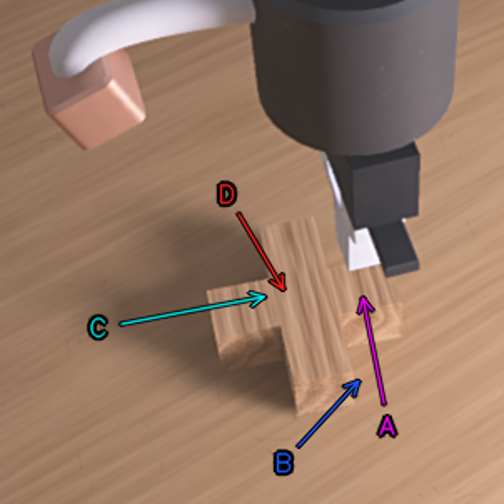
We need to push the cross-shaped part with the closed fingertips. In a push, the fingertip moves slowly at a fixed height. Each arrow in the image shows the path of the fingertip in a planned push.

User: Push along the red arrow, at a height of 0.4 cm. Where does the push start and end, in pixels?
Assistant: From (238, 213) to (283, 289)

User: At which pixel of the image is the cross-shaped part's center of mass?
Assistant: (305, 314)

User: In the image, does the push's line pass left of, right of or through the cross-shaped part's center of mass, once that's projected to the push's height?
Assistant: Through it

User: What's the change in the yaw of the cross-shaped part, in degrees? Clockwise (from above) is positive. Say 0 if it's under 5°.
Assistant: 0
